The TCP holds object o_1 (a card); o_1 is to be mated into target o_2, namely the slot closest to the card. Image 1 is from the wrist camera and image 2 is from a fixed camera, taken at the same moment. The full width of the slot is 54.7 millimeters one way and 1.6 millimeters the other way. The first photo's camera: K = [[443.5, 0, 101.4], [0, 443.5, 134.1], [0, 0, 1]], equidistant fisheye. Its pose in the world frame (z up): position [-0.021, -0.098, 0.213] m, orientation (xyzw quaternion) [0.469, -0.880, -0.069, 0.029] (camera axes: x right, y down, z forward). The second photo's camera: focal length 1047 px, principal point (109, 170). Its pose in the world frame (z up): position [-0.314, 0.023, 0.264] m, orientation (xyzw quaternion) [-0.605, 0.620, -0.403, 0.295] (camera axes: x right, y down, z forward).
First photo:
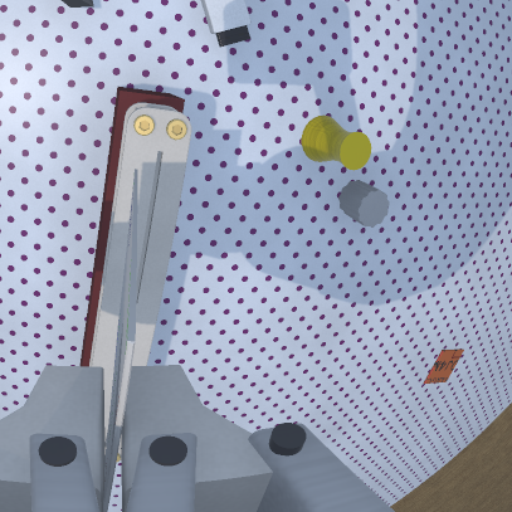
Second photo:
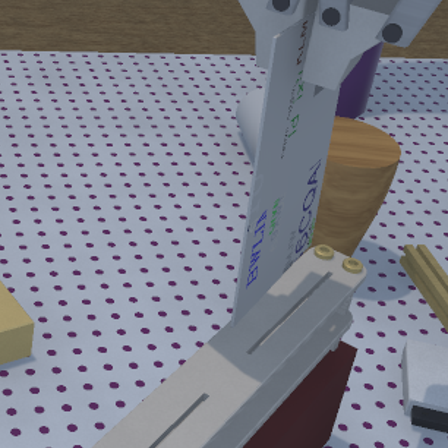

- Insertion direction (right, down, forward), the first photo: [0.01, -0.15, 0.99]
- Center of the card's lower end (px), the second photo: (273, 283)
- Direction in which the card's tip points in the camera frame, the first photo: [0.08, -0.15, 0.99]
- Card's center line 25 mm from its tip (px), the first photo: (125, 290)
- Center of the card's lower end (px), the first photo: (127, 252)
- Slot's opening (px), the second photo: (292, 310)
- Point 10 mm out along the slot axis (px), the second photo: (299, 283)
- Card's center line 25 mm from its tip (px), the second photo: (285, 211)
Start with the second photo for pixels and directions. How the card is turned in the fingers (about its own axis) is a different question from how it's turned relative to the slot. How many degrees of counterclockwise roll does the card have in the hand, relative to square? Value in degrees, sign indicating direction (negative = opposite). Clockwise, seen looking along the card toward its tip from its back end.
-5
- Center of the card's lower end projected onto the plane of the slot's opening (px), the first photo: (126, 241)
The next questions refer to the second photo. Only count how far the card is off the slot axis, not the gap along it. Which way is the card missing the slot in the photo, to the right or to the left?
It's missing it to the left.
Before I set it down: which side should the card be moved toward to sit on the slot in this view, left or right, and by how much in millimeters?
Right, 7.4 millimeters
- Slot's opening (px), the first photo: (147, 232)
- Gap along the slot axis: 0.0088 m
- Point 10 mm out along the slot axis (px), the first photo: (150, 243)
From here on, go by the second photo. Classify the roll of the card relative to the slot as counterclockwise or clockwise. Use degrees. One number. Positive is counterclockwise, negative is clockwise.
+3
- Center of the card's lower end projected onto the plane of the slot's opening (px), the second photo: (267, 307)
